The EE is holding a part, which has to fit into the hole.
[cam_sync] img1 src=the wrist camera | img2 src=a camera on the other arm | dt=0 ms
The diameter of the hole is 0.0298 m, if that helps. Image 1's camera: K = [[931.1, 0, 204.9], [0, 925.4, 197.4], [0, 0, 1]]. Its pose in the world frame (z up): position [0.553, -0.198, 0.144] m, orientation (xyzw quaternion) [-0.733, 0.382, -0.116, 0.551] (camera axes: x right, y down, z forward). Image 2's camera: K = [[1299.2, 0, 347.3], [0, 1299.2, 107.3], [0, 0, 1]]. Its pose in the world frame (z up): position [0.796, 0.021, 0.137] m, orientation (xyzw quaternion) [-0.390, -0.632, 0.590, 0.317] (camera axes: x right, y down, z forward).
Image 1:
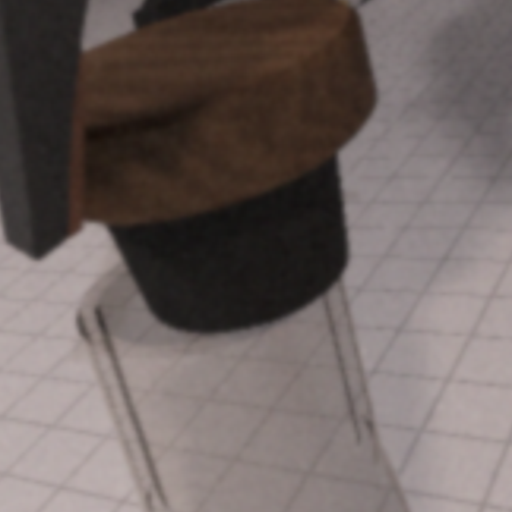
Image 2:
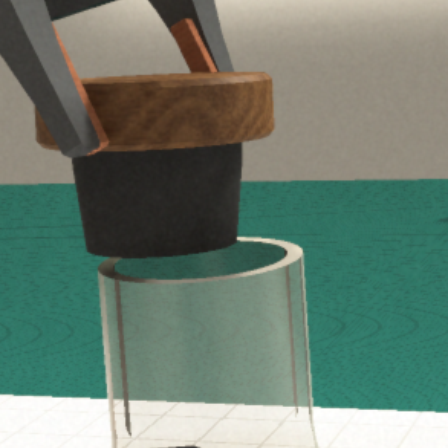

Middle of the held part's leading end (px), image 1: (246, 272)
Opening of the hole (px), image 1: (205, 281)
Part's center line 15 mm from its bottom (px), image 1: (213, 165)
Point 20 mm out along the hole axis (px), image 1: (164, 141)
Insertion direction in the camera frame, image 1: [0.25, 0.90, 0.37]
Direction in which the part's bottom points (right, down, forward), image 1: [0.28, 0.87, 0.40]
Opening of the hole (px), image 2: (201, 258)
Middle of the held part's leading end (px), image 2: (162, 244)
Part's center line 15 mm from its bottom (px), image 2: (158, 159)
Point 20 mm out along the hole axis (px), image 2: (192, 143)
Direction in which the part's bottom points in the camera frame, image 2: [0.04, 1.00, 0.06]
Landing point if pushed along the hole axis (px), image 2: (163, 257)
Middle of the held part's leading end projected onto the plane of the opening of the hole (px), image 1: (251, 287)
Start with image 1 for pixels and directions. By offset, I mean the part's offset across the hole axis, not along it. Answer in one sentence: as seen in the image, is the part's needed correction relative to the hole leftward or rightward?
Its needed correction is leftward.
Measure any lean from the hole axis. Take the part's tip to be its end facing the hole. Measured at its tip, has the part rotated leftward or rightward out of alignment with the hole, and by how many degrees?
Rightward, 2°
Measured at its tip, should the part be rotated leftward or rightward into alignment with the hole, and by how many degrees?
Leftward, 2°
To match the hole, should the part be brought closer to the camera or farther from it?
Farther
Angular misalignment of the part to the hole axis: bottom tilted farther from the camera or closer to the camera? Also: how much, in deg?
2° farther
